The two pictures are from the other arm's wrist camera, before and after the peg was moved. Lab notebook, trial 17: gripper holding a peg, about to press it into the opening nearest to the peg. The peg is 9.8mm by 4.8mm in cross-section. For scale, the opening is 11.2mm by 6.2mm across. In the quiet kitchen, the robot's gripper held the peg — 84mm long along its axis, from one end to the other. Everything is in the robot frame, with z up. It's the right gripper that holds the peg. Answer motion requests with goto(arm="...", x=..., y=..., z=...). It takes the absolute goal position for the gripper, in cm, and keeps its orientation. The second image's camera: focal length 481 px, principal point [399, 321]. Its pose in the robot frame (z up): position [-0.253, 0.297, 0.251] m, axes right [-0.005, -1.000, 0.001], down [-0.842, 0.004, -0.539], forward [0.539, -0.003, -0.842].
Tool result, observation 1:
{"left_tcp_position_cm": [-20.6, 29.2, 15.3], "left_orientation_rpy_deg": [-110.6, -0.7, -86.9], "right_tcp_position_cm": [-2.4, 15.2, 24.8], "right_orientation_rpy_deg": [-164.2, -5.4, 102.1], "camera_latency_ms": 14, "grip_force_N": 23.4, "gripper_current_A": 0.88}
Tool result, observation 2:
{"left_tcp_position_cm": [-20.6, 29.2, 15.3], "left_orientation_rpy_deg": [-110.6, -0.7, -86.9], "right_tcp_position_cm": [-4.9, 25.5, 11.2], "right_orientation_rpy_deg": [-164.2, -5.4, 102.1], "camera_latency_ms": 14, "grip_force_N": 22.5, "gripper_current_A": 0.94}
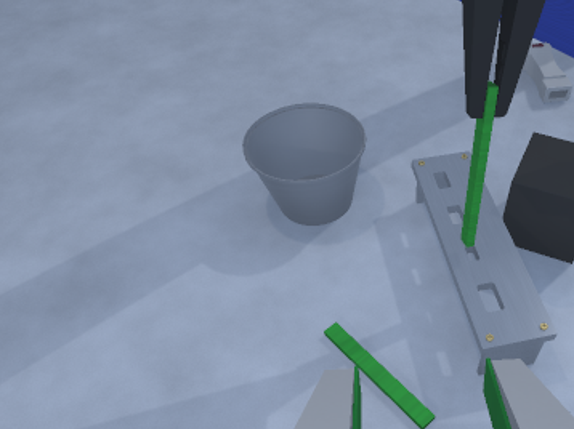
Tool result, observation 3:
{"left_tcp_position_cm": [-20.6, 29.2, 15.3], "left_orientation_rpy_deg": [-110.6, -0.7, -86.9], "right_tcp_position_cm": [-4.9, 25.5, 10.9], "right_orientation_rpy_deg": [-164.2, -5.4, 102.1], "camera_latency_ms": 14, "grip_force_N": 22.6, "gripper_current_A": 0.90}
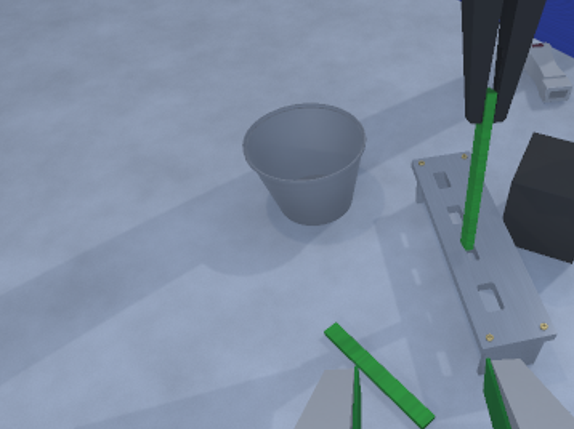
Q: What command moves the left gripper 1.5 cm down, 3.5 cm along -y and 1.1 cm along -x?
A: goto(arm="left", x=-21.7, y=25.7, z=13.8)

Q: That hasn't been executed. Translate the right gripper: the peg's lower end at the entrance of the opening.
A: goto(arm="right", x=-5.0, y=25.1, z=10.3)

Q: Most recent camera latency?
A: 14 ms

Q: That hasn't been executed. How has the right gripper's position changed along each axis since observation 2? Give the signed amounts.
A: [0.0, 0.0, -0.3]
